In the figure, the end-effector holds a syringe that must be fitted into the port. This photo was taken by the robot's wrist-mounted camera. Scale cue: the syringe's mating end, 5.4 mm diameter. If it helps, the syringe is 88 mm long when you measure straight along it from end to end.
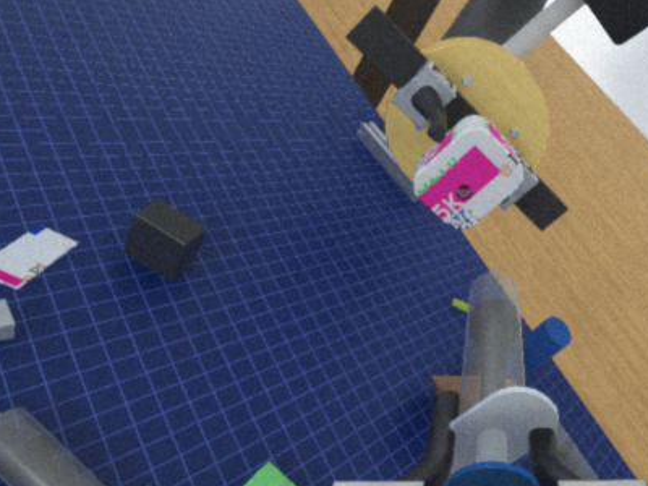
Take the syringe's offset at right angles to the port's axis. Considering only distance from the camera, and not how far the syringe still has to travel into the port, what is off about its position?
It is too far from the camera

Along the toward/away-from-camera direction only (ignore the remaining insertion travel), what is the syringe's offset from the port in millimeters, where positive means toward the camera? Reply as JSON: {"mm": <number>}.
{"mm": -31.5}

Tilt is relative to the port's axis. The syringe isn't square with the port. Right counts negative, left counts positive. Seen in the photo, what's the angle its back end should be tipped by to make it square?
-4.1°

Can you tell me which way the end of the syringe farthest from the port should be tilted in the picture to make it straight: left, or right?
Right

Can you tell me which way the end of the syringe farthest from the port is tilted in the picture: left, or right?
Left

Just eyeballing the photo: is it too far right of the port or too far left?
It's too far right.
